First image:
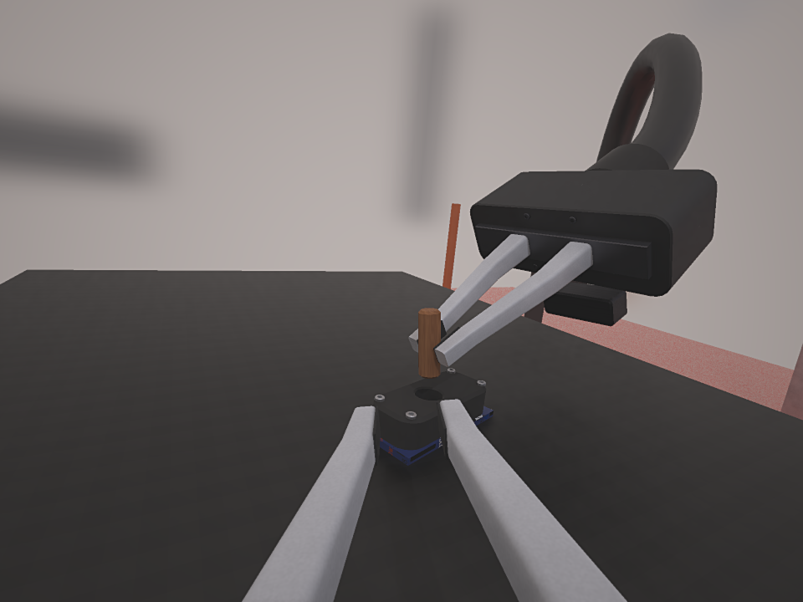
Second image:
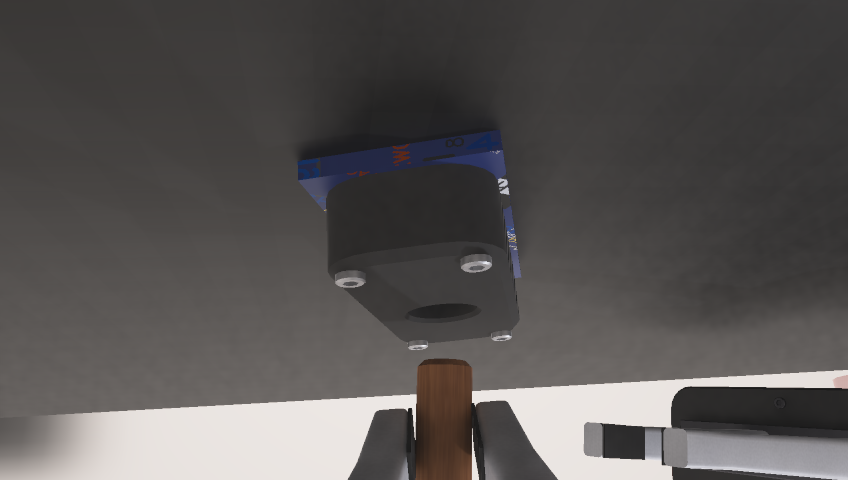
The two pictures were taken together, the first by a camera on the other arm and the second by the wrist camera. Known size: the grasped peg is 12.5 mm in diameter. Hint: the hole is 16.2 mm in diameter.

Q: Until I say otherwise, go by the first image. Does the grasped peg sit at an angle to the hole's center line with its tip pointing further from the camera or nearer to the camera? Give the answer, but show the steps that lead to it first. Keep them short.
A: If it were straight, the grasped peg would be seen about 67° from end-on
It's seen about 69° from end-on
Its back end leans 69 - 67 = 2° further from the camera, so its tip points nearer to the camera
Answer: Nearer

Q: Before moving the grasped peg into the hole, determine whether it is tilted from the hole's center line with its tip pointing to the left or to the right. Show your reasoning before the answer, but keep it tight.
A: Tip at [429, 375]
30 mm back along its center line: [429, 324]
If it were straight, that would be at [435, 325]
The difference has a component of 5.8 px to the left
At about 1.81 px/mm, that's 5.8 / 1.81 = 3.2 mm
Its back end leans asin(3.2 / 30) = 6° that way, so its tip points to the right
Answer: Right

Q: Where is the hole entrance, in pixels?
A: [429, 393]

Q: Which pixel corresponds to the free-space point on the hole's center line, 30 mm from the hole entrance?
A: [434, 344]

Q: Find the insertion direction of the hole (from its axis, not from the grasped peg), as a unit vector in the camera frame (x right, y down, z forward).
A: [-0.09, 0.97, 0.22]

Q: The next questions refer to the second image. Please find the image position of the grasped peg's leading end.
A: [444, 361]

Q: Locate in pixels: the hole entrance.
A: [442, 313]

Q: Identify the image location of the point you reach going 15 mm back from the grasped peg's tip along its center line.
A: [443, 429]

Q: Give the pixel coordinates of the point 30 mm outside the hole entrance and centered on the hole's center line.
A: [454, 448]

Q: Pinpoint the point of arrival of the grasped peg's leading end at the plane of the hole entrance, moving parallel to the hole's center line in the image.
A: [440, 314]

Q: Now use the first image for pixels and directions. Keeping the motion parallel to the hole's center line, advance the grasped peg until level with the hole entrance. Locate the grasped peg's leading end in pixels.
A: [427, 393]

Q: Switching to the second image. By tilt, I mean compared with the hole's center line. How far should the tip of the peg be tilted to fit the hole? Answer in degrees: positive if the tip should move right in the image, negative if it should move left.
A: -6°

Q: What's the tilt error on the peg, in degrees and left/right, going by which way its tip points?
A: 6° right
